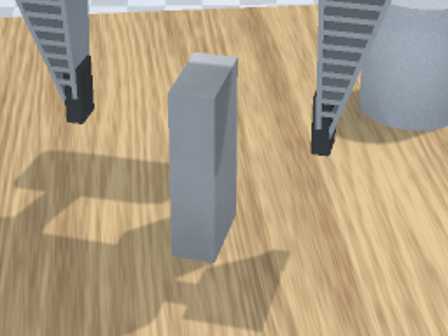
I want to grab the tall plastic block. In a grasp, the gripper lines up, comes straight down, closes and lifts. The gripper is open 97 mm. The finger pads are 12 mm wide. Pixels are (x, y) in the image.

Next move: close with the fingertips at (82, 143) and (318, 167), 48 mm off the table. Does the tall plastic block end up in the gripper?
Yes.
